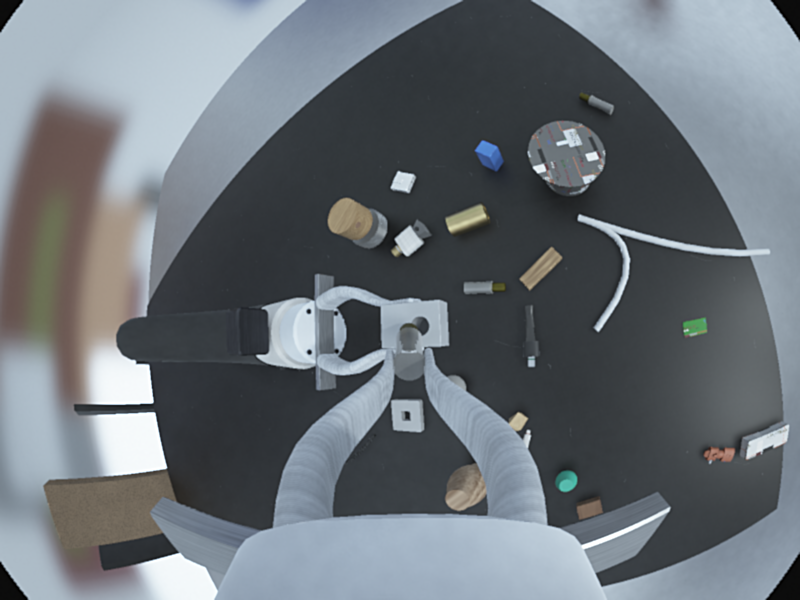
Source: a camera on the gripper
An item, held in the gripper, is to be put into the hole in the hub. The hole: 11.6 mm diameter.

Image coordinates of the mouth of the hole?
(419, 326)

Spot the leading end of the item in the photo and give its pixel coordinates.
(408, 331)

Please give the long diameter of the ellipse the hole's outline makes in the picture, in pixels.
20

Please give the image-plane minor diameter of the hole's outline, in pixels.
19

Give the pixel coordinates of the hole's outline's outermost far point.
(410, 325)

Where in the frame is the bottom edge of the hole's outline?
(419, 336)

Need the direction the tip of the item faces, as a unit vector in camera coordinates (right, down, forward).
[0.03, -0.19, 0.98]

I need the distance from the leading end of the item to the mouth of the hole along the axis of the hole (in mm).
4

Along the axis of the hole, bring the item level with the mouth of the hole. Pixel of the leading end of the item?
(411, 331)

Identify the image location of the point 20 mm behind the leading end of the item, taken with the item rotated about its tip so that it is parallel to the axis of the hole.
(393, 330)

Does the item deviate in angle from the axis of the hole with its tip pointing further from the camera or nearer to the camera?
further

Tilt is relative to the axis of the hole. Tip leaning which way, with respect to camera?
Away from the camera.

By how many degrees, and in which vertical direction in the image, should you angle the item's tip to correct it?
17.0° down

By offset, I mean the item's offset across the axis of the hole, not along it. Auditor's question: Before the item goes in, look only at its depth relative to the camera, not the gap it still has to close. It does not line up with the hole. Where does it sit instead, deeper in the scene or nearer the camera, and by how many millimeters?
Deeper in the scene, 5 mm

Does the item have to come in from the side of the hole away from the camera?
Yes
